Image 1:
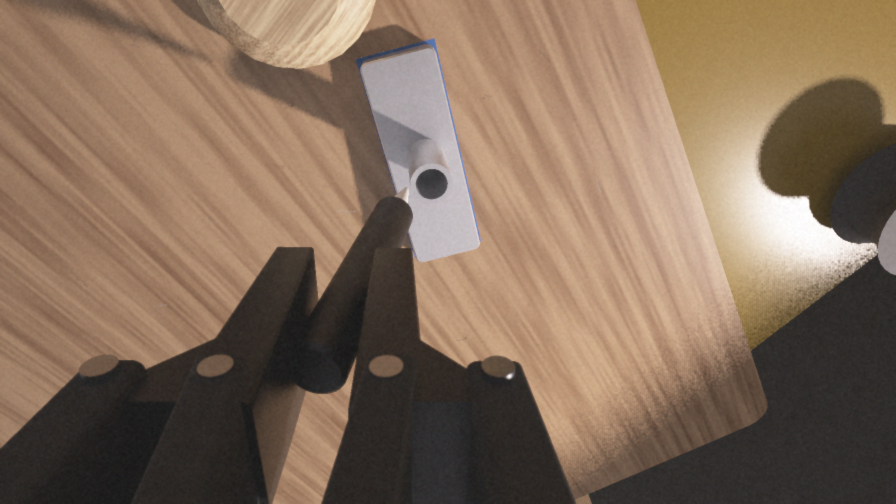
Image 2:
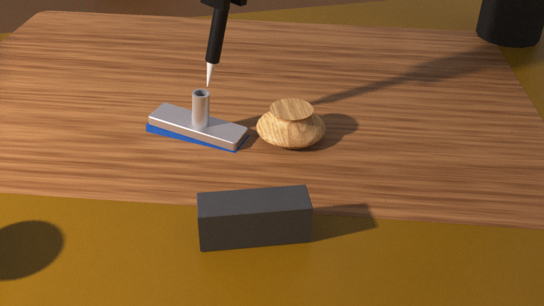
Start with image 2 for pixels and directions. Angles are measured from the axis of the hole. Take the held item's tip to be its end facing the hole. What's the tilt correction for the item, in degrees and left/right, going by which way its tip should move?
8.1° right
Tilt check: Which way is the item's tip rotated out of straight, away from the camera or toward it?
The tip is rotated 8.6° toward the camera.
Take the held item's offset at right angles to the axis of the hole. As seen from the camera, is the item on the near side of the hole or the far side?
far
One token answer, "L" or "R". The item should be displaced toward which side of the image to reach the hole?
L
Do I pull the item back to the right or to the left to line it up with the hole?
left
